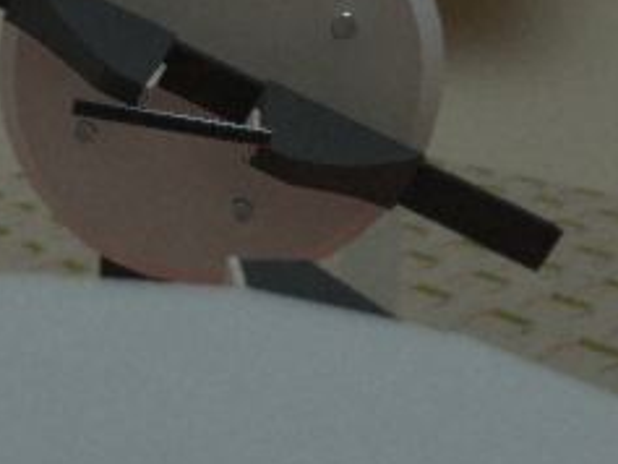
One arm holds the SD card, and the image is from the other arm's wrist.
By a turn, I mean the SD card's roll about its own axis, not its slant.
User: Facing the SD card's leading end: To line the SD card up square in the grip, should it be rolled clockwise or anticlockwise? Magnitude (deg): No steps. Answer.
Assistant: 17° clockwise
